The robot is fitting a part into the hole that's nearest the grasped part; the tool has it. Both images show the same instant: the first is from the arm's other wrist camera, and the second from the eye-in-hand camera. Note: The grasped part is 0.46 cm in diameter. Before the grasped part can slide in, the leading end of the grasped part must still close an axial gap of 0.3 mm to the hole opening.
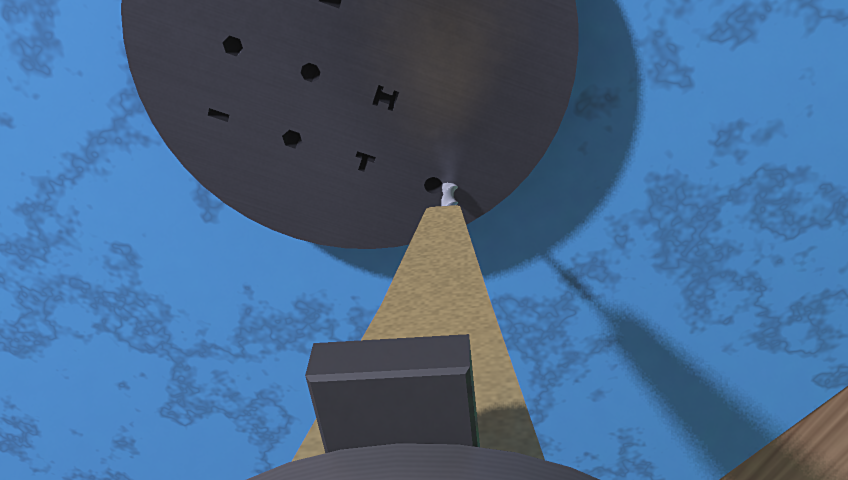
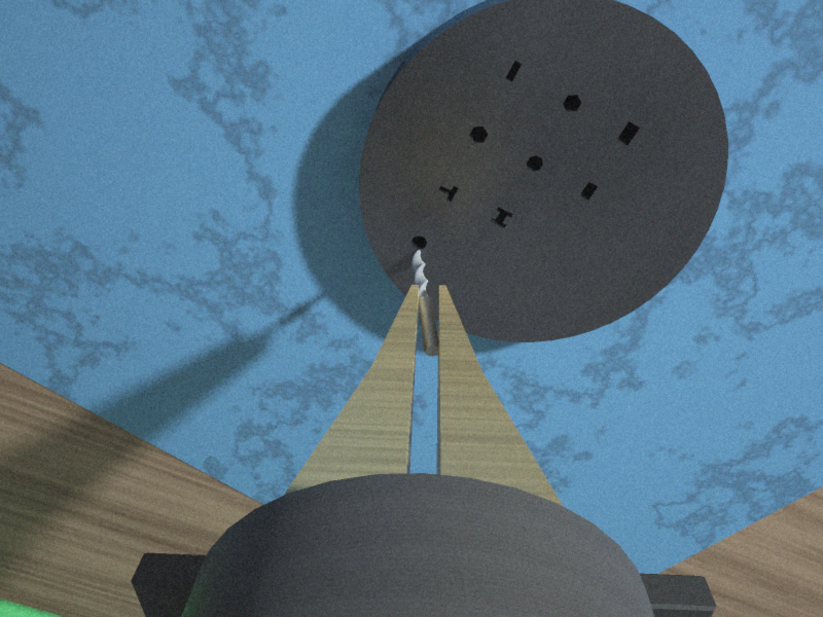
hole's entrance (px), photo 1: (433, 185)
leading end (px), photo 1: (450, 186)
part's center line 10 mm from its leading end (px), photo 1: (449, 199)
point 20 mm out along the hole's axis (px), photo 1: (431, 220)
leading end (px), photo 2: (417, 255)
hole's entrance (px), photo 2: (419, 242)
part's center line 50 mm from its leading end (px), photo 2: (430, 337)
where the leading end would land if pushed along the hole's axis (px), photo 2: (417, 254)
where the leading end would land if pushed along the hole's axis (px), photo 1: (450, 185)
